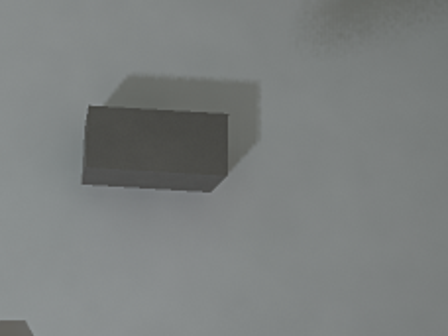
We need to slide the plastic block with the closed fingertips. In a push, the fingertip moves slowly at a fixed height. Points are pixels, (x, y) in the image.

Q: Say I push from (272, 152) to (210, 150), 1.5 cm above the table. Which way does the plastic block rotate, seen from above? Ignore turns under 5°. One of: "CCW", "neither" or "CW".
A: neither
